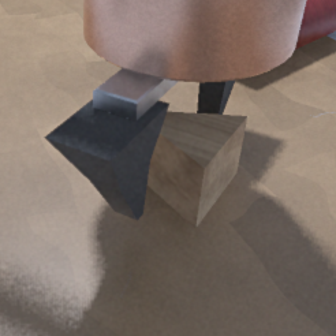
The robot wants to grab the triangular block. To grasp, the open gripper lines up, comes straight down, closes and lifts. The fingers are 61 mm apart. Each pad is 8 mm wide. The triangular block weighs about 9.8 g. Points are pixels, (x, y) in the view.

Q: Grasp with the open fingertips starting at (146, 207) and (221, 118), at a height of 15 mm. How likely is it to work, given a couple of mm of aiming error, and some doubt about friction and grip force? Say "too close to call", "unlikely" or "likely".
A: too close to call
